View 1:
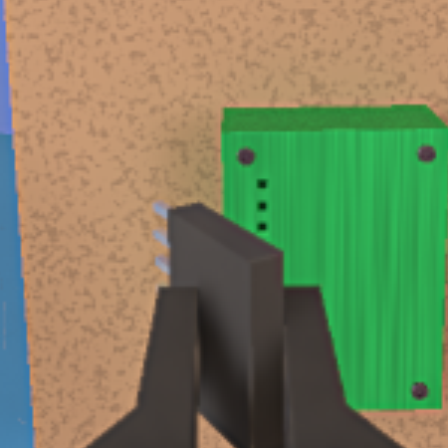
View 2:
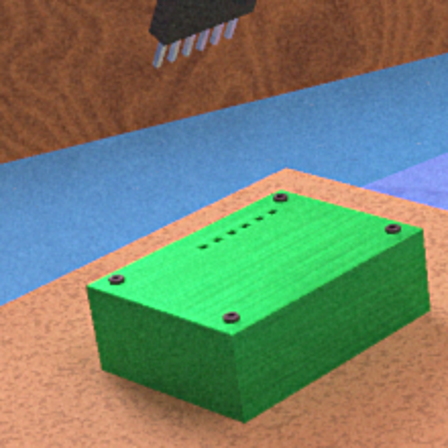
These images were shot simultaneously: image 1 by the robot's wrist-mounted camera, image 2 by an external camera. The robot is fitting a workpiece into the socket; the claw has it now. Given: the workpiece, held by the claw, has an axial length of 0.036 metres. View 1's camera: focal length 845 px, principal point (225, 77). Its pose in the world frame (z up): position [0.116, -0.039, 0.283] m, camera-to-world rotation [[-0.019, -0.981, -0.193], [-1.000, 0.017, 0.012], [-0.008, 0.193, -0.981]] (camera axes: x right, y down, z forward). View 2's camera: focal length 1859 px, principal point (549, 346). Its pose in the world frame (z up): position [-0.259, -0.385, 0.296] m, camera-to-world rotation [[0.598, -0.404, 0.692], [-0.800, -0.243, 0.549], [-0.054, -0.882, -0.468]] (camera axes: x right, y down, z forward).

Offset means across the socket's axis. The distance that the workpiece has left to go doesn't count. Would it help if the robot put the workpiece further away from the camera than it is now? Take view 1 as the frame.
Yes
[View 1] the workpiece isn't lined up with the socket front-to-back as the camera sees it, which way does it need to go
back, away from the camera
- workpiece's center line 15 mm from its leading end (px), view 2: (206, 7)
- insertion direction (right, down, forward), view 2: [0.05, 0.88, 0.47]
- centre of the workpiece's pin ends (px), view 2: (192, 51)
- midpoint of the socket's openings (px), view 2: (238, 228)
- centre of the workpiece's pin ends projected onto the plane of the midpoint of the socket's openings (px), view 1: (175, 195)
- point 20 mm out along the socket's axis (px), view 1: (266, 275)
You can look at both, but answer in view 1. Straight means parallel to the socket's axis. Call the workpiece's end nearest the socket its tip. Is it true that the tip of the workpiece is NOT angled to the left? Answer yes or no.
no
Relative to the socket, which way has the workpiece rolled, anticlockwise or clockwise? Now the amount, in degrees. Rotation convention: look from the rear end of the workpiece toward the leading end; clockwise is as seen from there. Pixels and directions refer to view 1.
0 degrees
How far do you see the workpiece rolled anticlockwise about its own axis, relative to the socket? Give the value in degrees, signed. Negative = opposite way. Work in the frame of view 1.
0
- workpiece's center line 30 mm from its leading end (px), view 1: (248, 344)
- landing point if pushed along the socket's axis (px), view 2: (215, 199)
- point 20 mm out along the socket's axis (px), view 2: (227, 157)
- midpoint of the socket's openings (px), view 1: (263, 238)
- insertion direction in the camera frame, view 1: [0.01, -0.19, 0.98]
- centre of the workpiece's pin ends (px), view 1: (159, 273)
